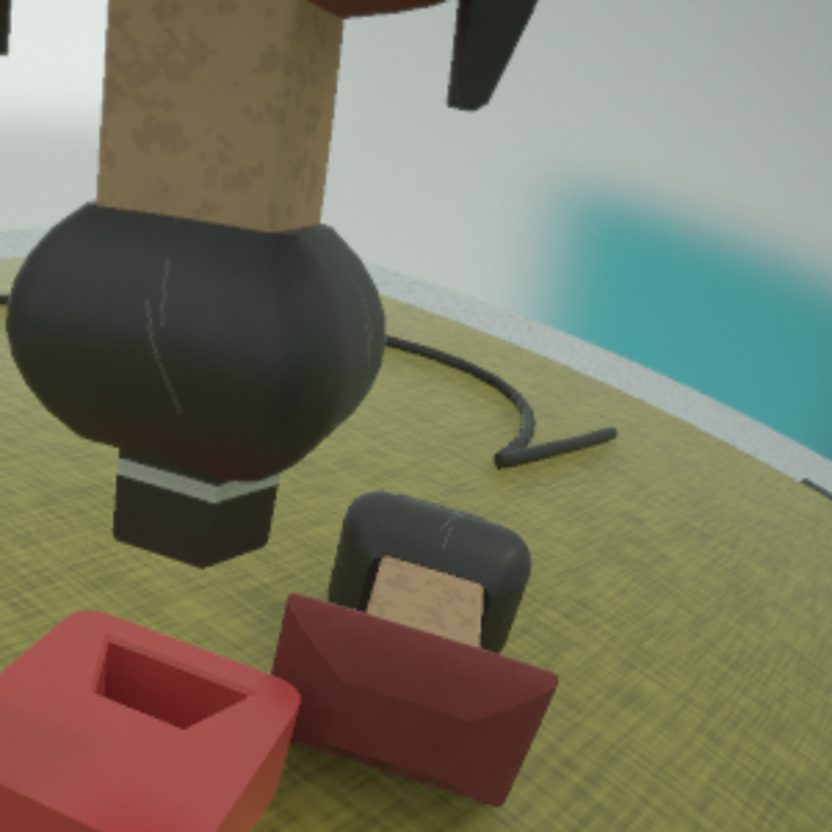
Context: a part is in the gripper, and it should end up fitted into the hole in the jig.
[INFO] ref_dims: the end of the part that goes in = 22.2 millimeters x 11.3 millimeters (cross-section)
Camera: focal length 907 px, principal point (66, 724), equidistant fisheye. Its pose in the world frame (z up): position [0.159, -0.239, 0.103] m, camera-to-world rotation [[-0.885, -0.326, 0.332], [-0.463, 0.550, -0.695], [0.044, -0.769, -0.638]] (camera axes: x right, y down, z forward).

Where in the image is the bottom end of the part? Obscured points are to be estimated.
(175, 539)
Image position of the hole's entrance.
(159, 685)
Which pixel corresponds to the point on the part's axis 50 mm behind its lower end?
(216, 159)
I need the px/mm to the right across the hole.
6.4
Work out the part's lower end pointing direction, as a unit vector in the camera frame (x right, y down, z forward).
[-0.04, 0.77, 0.64]
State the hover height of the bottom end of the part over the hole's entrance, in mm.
28.5 mm
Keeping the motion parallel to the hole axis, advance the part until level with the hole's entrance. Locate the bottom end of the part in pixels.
(154, 705)
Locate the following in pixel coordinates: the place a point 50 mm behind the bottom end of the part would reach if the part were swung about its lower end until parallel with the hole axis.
(216, 159)
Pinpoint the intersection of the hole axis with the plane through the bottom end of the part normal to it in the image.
(179, 522)
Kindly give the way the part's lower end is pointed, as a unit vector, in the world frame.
[0.00, 0.00, -1.00]
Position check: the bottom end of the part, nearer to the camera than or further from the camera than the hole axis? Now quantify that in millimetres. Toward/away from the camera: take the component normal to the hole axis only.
Nearer, 5.3 mm
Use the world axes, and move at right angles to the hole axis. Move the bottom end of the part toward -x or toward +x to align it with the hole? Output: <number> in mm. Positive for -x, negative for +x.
-1.4
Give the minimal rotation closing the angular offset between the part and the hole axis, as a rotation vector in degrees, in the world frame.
[0, 0, 0]
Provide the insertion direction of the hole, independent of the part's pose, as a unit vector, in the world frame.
[0.00, 0.00, -1.00]
